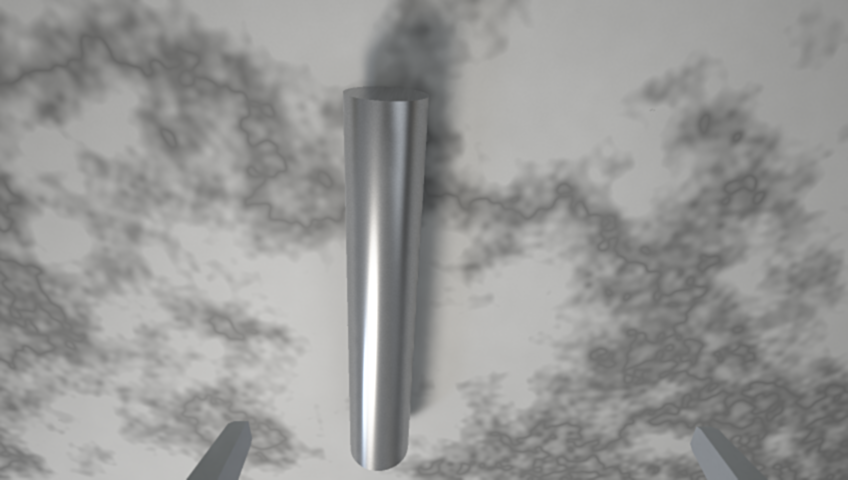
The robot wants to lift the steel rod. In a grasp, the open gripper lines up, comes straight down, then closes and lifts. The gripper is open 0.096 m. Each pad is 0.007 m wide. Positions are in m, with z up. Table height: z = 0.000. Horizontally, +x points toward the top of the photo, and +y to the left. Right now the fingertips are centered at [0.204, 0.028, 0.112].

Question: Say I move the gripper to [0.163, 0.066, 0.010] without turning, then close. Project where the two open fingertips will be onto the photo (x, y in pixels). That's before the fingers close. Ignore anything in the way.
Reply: [259, 309] and [471, 311]

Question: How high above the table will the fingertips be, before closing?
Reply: 0.010 m

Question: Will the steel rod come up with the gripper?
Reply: Yes.
